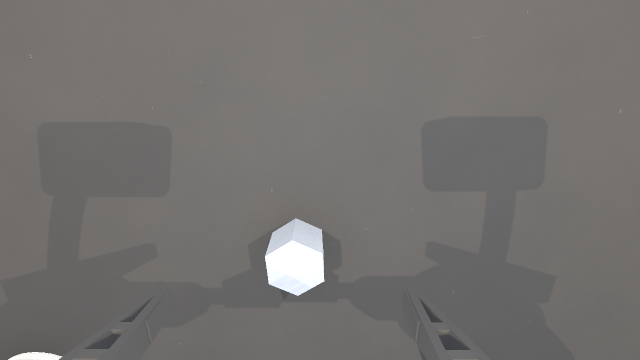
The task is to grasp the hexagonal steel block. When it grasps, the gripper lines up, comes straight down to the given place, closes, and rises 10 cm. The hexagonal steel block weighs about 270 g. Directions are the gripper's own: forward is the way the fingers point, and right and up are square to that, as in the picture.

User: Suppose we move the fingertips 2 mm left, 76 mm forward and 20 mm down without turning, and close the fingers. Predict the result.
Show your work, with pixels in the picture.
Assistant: Open fingertips: (227, 244) and (367, 245)
Their height above the table: 5 mm
Way in: clear.
The fingers overlap it by 26 mm from their tips.
Width at the pads: 36 mm
Once gripped, the pads press on it head-on.
Weight: about 270 g
Center of mass: (296, 255), 2 mm horizontally from the middle of where it's gripped
The pads can hold that.
Answer: It's held firmly, and lifts cleanly.
